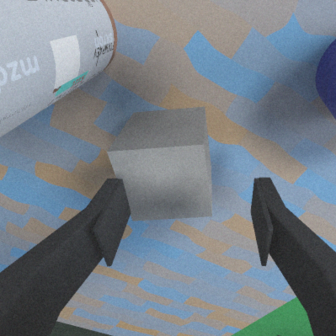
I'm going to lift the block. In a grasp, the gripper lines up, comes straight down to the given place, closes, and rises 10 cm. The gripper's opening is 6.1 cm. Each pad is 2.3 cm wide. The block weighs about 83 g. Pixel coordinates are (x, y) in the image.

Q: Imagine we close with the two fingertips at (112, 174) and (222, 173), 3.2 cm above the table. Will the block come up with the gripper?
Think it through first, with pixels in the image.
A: Way in: clear.
The fingers overlap it by 1.0 cm from their tips.
Width at the pads: 4.6 cm
Once gripped, the pads press on it about 5° from head-on.
Weight: about 83 g
Center of mass: (170, 161), 0.1 cm horizontally from the middle of where it's gripped
The pads can hold that.
Answer: Yes.
